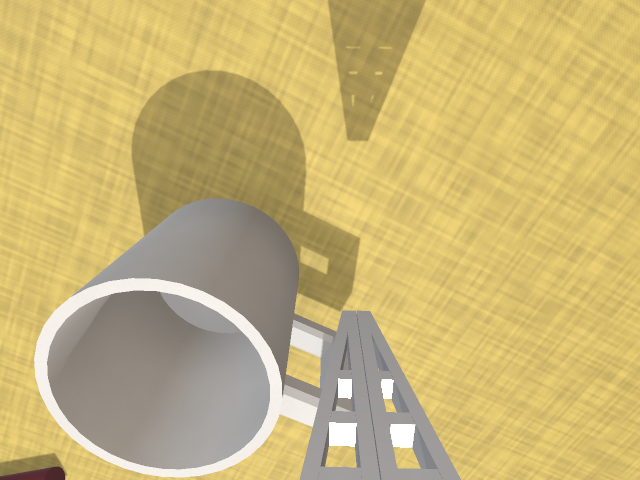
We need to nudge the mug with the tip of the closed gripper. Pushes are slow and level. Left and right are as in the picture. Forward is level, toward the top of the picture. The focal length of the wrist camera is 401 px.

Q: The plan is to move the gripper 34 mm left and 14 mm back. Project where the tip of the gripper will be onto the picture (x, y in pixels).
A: [242, 356]

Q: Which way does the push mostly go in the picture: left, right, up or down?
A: left

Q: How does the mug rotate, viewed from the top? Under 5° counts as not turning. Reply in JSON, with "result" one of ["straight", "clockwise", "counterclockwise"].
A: {"result": "straight"}

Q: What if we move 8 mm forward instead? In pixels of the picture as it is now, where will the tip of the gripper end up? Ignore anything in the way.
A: [356, 293]

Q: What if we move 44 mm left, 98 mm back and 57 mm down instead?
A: [254, 423]

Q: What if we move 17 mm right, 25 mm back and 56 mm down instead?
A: [384, 298]

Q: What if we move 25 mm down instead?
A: [350, 278]

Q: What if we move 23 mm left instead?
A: [275, 317]

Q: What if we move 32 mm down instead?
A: [349, 270]

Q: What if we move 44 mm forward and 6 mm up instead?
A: [363, 169]

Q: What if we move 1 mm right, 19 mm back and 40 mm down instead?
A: [350, 303]
